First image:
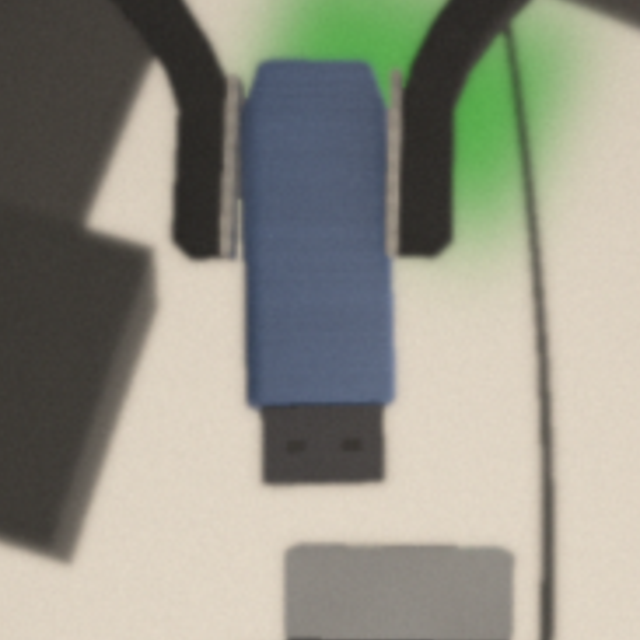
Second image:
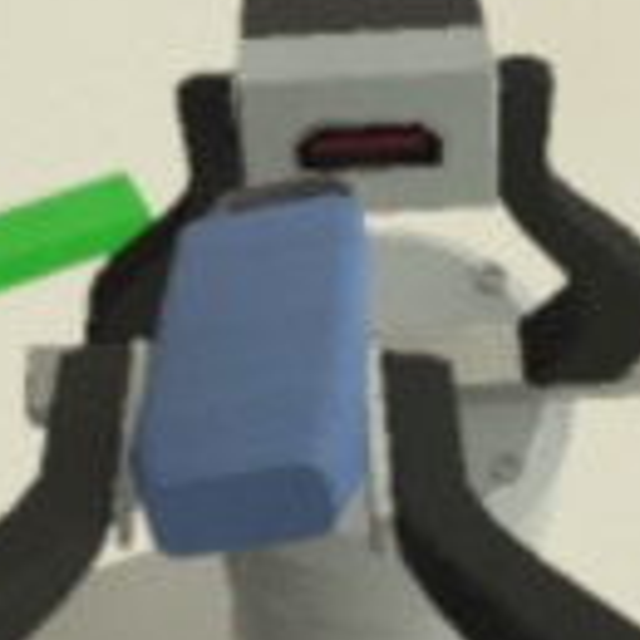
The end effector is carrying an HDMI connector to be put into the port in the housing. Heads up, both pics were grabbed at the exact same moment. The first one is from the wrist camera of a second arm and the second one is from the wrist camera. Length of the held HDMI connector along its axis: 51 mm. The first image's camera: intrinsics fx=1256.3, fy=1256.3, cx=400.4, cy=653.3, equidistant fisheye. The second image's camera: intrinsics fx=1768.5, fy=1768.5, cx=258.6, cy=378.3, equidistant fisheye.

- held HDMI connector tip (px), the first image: [323, 484]
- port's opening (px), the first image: [399, 546]
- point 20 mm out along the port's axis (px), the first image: [402, 373]
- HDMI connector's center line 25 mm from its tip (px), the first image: [317, 271]
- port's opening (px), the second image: [369, 146]
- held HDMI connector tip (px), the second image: [281, 202]
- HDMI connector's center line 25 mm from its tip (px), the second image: [263, 332]
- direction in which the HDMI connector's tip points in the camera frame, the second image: [0.07, -0.52, 0.85]
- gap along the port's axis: 6.9 mm
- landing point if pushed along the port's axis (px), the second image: [281, 168]
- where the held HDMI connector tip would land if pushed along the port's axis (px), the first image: [322, 545]
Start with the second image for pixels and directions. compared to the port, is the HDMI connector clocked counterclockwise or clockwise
counterclockwise
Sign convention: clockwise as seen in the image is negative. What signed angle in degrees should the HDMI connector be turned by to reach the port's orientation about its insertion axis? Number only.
-10
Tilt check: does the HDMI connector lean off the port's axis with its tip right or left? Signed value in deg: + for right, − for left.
3
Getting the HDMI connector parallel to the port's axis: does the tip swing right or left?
left
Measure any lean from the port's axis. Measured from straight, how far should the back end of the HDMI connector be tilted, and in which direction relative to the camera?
4°, away from the camera
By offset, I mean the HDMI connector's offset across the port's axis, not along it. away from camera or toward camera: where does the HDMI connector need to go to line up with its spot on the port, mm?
toward camera, 2.1 mm
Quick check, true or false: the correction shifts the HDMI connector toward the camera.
True
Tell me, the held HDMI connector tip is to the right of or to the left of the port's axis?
left
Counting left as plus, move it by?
-8.7 mm
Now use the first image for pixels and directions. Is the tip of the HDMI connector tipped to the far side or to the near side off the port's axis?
near side
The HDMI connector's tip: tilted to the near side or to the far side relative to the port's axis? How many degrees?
near side, 4°
